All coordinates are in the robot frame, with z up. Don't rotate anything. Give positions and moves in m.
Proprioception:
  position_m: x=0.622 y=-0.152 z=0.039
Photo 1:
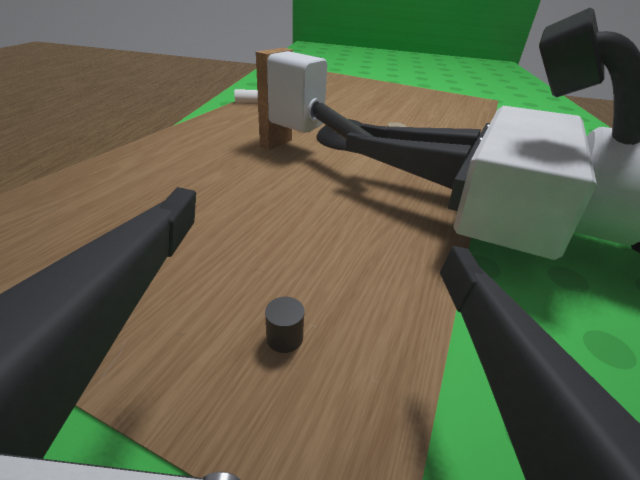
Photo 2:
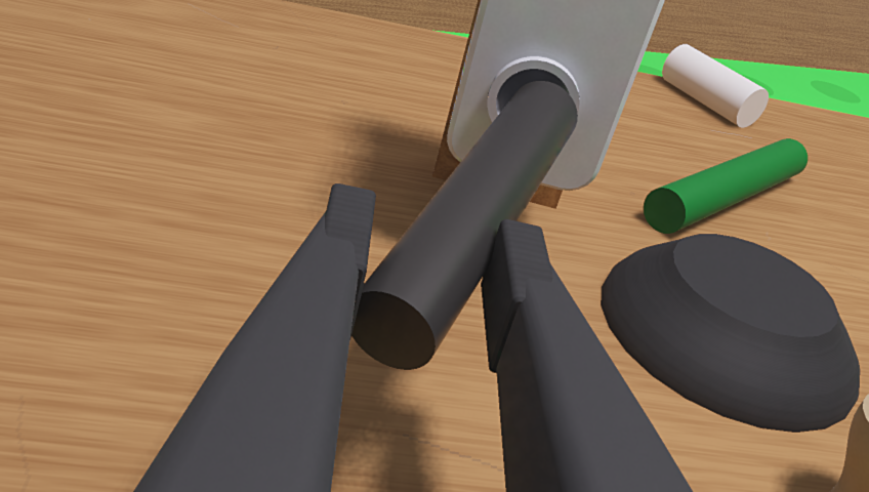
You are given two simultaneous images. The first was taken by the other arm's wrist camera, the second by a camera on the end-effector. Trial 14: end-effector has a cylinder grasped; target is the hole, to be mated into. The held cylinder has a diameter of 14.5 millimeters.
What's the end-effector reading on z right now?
0.039 m
